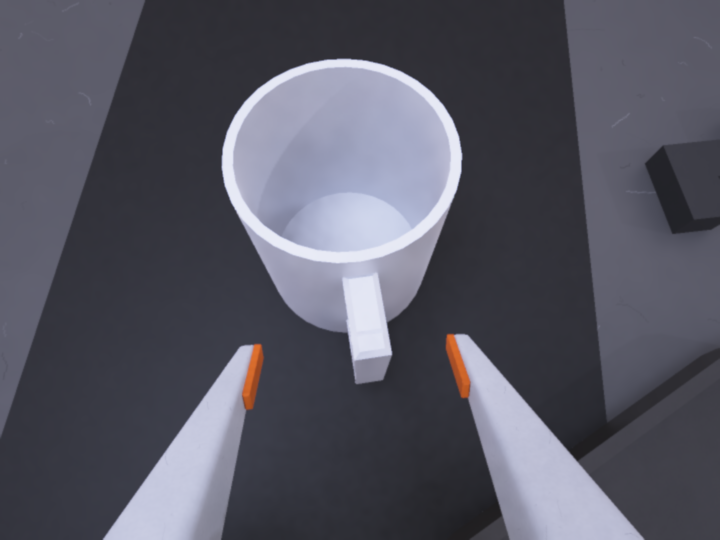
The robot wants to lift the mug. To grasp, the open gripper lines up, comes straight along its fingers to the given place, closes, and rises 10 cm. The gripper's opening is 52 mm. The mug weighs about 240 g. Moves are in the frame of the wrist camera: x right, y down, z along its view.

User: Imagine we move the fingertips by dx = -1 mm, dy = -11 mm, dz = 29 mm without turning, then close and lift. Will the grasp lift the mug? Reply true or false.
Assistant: true
